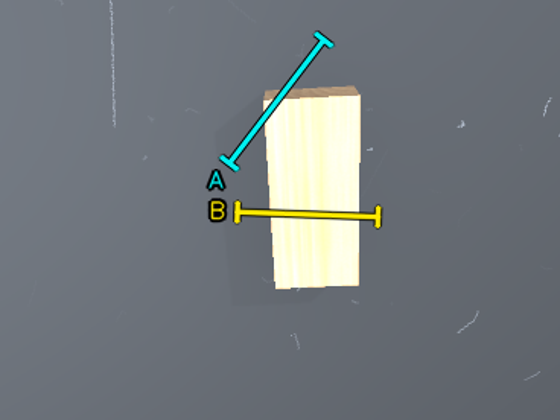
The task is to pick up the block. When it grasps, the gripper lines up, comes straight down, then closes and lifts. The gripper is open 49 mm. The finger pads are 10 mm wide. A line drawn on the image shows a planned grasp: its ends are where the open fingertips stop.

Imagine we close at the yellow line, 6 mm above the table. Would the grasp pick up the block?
Yes
